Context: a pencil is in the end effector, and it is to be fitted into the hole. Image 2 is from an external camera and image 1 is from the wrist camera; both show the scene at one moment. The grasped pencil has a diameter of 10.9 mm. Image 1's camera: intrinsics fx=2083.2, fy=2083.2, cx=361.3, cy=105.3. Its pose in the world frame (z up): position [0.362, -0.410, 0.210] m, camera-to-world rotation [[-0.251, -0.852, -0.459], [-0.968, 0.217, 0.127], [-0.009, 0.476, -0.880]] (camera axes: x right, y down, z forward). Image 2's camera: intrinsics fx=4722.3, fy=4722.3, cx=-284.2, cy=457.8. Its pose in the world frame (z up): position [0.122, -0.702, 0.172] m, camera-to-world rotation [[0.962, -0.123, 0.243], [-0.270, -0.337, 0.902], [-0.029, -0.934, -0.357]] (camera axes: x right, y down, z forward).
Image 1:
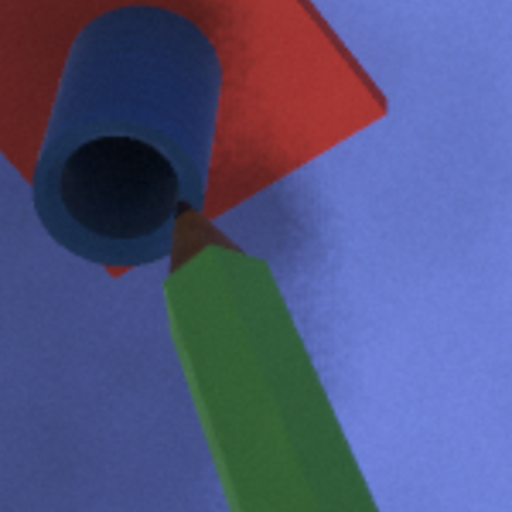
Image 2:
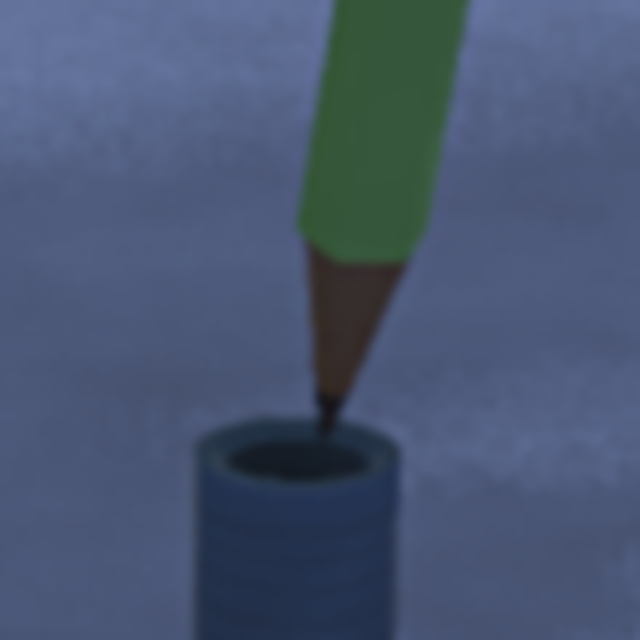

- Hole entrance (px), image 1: (118, 194)
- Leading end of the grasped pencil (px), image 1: (181, 204)
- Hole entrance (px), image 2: (297, 451)
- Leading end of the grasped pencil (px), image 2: (324, 435)
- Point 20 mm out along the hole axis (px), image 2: (301, 224)
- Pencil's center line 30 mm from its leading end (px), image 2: (380, 123)
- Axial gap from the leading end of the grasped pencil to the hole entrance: 4.0 mm
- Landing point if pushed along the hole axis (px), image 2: (323, 479)
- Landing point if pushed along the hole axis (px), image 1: (185, 183)

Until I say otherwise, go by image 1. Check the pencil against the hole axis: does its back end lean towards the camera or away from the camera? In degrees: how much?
Towards, 8 degrees

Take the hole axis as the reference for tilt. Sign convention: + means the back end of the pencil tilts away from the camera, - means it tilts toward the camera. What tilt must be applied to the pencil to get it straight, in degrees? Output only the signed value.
+8

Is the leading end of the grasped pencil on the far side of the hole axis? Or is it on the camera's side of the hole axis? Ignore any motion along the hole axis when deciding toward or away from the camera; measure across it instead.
Camera's side

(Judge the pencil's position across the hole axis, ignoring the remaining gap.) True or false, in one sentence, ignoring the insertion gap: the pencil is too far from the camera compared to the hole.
False, it is not too far from the camera.
